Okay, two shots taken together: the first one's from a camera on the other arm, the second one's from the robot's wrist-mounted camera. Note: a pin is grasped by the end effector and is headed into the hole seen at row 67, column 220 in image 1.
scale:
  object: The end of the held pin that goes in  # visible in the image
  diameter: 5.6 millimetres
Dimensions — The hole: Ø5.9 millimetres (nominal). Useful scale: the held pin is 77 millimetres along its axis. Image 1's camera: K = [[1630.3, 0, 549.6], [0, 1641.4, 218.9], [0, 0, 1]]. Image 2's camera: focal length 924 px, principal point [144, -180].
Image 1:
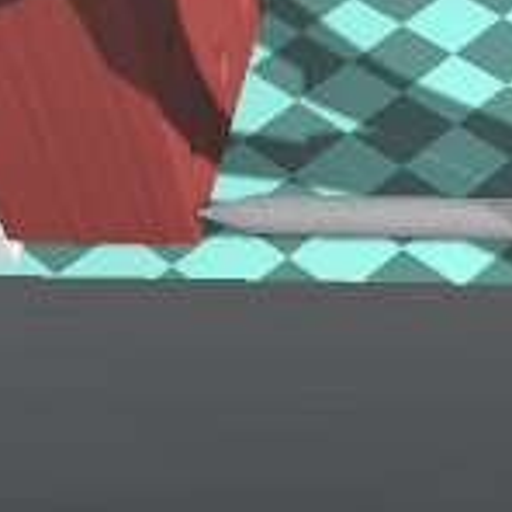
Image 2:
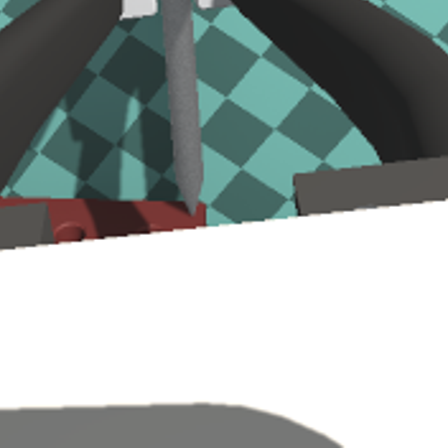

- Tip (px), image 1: [198, 212]
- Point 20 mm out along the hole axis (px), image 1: [354, 68]
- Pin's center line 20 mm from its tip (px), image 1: [339, 215]
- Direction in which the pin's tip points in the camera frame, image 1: [-1.00, -0.02, 0.07]
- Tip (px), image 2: [192, 213]
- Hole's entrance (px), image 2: [69, 234]
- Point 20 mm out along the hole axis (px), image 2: [59, 145]
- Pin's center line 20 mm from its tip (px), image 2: [185, 125]
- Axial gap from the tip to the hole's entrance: 0.1 cm
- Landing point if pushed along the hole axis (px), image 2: [192, 216]
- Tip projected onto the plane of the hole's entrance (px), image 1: [194, 212]

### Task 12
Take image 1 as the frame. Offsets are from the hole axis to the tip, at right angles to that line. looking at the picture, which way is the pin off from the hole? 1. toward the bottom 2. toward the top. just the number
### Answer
1

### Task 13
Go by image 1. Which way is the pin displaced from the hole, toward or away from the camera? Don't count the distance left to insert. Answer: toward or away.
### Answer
toward

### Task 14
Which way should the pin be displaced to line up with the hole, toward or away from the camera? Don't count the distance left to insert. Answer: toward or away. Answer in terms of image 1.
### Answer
away
